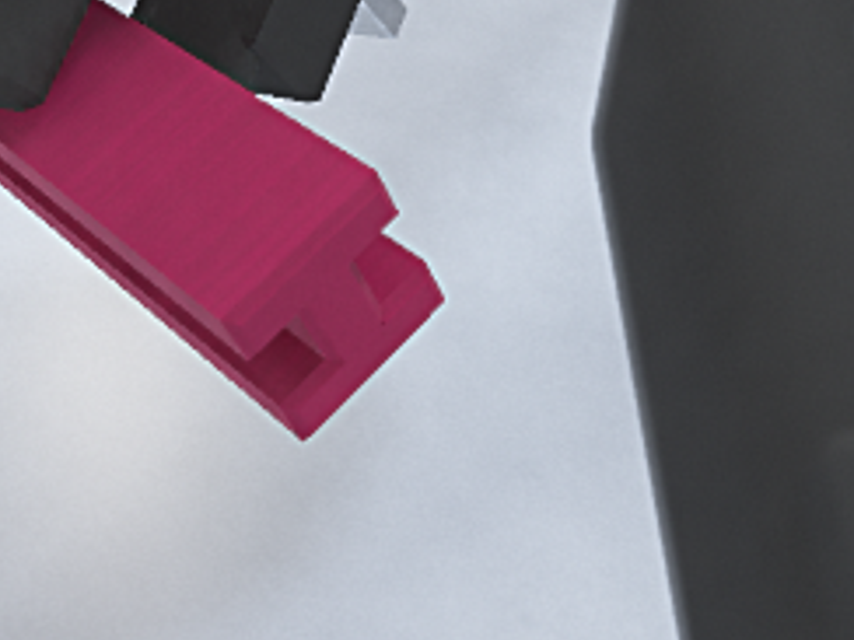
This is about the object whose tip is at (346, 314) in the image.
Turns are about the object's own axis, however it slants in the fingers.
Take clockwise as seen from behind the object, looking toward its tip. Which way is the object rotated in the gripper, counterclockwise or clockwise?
counterclockwise

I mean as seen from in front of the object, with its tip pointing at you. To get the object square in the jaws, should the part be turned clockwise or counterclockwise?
counterclockwise

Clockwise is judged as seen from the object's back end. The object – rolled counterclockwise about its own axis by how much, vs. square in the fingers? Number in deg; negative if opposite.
14
